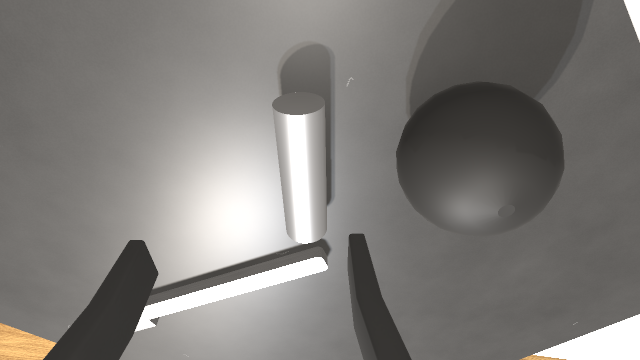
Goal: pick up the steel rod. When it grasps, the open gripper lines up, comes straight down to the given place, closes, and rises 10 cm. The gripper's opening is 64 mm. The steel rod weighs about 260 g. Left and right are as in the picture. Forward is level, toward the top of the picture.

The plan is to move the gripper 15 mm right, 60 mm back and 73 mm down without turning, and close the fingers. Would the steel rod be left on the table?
No.

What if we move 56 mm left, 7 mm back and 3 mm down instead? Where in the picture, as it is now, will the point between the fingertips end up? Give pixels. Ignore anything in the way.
[89, 266]

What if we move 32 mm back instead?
[259, 311]
